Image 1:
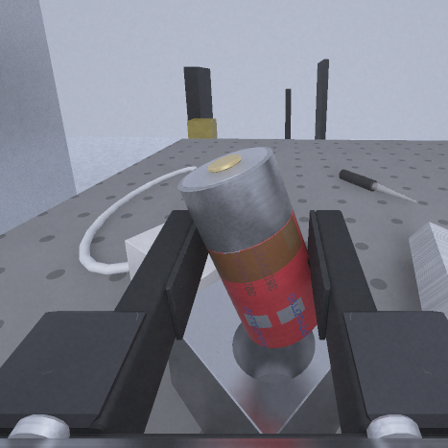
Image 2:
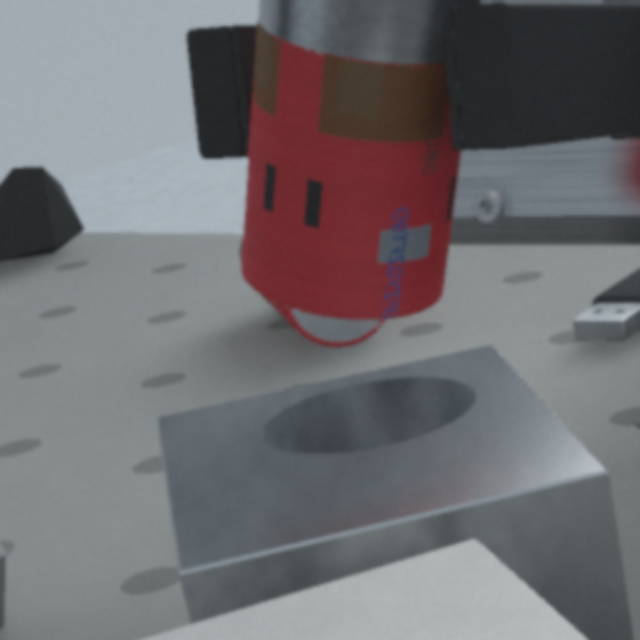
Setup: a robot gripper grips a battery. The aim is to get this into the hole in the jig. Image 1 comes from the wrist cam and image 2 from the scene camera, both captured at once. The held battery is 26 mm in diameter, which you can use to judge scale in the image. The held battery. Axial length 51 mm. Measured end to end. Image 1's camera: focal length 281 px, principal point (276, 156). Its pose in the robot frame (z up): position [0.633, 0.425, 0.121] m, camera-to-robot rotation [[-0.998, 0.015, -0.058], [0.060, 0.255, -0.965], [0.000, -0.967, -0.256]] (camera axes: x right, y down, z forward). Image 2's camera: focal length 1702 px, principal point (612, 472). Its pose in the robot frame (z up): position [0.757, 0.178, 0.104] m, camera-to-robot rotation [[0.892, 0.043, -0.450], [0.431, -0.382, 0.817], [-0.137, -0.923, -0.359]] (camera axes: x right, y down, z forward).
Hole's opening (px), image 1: (273, 340)
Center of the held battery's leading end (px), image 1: (284, 308)
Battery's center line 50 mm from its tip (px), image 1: (225, 165)
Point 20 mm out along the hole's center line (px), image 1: (273, 290)
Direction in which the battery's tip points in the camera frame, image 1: [0.32, 0.91, 0.28]
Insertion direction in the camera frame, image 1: [0.00, 0.97, 0.26]
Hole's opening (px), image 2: (369, 413)
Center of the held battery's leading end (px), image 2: (343, 280)
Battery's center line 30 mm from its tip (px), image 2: (365, 51)
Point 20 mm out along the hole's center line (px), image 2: (339, 264)
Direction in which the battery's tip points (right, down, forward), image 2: [-0.16, 0.87, 0.47]
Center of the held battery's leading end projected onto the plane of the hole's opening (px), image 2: (367, 401)
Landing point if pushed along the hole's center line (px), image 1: (283, 350)
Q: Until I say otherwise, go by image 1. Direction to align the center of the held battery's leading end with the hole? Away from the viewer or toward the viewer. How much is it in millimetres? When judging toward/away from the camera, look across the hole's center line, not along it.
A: Away, 3.9 mm
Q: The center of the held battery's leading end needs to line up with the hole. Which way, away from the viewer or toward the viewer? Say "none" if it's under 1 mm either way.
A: Away
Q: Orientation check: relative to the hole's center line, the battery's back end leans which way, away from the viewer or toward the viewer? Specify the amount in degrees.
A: Toward, 3°
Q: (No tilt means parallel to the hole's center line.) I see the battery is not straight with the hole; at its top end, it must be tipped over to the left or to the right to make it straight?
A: It must be tipped to the right.
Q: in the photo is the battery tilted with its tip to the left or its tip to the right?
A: right
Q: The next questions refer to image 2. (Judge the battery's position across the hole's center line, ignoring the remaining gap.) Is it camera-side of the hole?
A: No.
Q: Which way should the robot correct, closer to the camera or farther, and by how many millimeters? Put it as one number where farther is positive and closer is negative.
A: -5.1 mm
